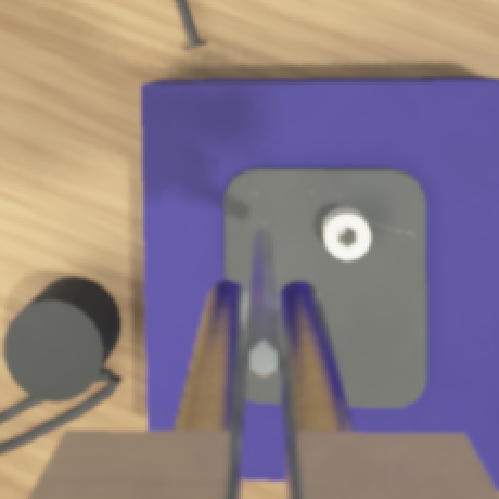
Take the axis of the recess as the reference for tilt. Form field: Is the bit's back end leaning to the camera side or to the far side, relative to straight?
The back end leans 3° to the camera side.
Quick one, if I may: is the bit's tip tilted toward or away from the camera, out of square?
Away
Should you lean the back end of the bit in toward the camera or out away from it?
away
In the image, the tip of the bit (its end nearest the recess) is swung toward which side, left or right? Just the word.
left
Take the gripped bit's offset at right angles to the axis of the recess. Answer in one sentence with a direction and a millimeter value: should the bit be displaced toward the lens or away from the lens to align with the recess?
It should be displaced 3.7 mm away from the lens.
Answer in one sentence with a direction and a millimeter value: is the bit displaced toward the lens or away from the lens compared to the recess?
It is displaced 3.7 mm toward the lens.
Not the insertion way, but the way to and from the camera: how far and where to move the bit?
3.7 mm farther from the camera
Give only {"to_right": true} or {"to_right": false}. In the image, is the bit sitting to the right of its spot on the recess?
{"to_right": false}
